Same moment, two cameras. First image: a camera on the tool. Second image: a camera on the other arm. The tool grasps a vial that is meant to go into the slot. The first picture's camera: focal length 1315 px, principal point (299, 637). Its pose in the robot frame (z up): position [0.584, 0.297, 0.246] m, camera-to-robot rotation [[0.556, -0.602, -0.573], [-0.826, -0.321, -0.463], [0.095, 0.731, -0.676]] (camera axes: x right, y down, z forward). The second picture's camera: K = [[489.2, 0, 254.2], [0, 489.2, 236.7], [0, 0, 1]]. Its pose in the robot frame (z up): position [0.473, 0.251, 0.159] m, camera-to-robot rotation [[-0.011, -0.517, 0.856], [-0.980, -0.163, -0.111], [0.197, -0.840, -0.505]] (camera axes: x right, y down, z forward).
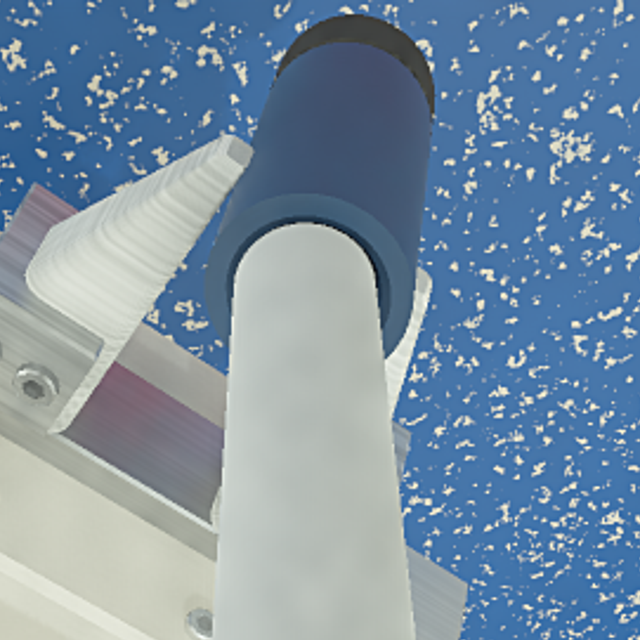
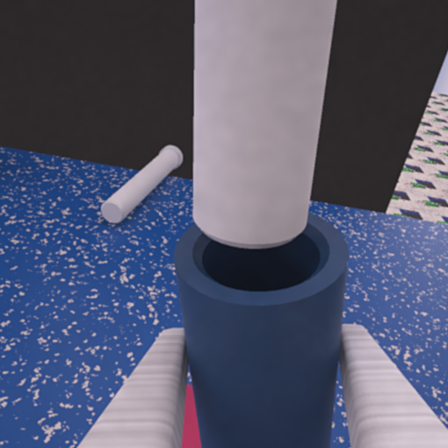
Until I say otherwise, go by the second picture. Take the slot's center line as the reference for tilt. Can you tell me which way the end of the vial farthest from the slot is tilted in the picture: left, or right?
Right
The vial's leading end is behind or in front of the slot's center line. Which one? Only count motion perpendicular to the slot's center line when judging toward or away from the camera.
behind
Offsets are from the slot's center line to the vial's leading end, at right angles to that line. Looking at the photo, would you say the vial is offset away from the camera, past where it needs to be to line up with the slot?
Yes
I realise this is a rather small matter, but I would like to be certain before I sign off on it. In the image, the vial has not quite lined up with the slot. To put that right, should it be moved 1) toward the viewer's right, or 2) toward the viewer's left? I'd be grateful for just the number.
1
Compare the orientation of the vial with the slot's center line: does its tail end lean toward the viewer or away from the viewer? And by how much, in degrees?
away, 4°
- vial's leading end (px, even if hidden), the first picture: (304, 286)
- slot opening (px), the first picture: (308, 295)
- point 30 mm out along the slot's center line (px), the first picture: (271, 453)
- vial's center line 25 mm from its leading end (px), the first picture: (307, 415)
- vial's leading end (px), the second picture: (249, 222)
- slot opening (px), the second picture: (260, 247)
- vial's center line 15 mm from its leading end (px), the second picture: (257, 106)
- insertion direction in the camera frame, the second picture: [0.03, 0.83, 0.55]
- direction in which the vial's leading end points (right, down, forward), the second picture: [-0.07, 0.87, 0.48]
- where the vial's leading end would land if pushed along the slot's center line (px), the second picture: (250, 239)
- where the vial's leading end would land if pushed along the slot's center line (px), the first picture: (307, 274)
